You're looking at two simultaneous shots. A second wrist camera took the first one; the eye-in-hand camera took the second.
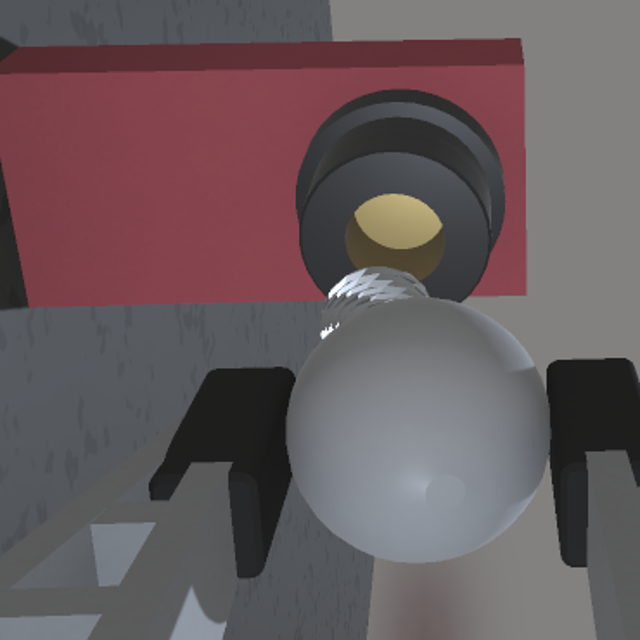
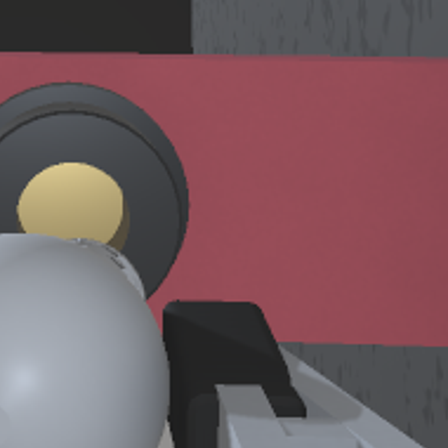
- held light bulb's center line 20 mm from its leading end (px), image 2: [39, 358]
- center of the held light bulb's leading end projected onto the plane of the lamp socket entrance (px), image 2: [75, 248]
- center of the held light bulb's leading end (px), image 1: [375, 317]
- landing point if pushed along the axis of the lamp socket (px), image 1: [391, 216]
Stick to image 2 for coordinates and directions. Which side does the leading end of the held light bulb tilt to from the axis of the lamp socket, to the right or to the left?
right
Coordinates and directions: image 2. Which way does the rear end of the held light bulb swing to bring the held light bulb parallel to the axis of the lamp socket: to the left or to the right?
right
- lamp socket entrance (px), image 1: [395, 240]
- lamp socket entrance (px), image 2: [72, 218]
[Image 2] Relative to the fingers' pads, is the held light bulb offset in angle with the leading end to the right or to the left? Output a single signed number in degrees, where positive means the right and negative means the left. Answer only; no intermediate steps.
13
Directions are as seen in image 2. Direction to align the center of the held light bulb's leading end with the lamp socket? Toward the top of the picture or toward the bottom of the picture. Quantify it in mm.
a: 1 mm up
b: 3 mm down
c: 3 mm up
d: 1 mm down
c
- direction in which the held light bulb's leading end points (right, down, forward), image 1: [-0.26, -0.35, 0.90]
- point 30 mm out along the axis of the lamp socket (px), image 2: [82, 266]
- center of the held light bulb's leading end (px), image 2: [84, 298]
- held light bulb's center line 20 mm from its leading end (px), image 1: [408, 399]
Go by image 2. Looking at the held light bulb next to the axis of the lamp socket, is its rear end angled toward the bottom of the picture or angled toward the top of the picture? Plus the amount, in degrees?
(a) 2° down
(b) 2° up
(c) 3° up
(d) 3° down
d
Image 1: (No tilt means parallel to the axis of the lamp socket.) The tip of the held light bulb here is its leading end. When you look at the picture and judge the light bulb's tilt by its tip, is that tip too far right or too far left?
The tip is too far left.
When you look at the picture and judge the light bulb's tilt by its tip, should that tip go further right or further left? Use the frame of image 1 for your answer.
The tip should go further right.
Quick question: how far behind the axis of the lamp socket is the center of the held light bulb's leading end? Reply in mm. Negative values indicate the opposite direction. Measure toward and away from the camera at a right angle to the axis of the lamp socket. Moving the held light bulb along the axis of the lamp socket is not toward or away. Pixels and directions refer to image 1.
-3
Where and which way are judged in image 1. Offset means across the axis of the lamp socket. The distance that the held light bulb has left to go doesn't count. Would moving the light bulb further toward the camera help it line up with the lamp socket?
No
